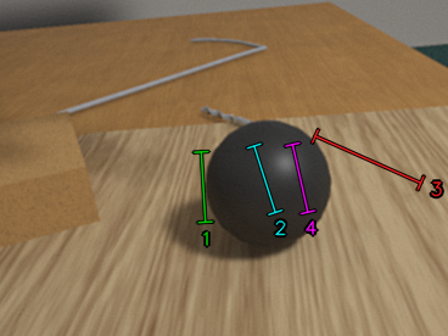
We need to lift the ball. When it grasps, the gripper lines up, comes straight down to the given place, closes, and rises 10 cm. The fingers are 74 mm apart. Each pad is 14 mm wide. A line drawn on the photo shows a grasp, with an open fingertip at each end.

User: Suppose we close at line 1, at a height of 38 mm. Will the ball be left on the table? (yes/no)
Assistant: yes
